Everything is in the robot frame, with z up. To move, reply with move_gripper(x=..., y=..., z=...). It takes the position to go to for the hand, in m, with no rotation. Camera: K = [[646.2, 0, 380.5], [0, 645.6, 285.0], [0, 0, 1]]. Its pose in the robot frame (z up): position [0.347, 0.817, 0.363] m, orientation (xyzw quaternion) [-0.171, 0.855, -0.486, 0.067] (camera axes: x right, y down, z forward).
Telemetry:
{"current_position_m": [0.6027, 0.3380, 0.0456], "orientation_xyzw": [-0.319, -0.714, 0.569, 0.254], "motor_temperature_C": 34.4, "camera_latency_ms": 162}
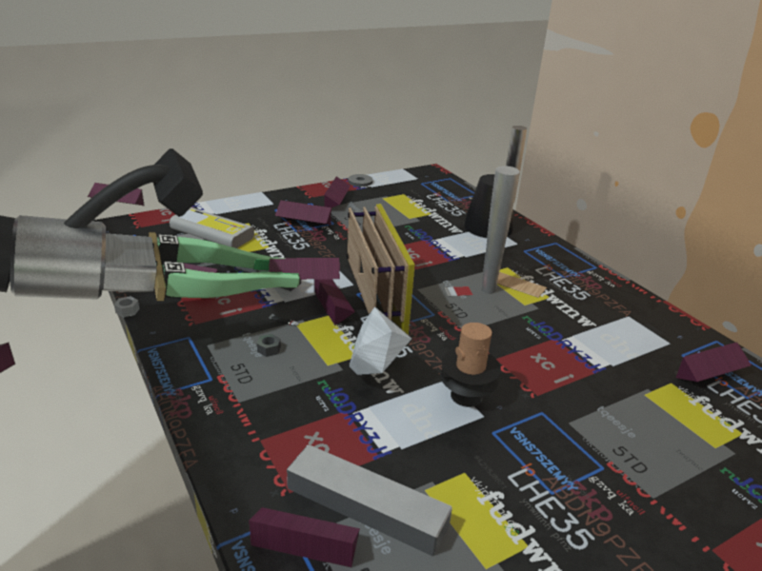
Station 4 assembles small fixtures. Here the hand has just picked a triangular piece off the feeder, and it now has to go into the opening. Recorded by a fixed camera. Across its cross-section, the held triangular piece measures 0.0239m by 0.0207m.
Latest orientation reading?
[-0.319, -0.714, 0.569, 0.254]
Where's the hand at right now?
[0.6027, 0.3380, 0.0456]
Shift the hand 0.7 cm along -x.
move_gripper(x=0.5957, y=0.3380, z=0.0456)
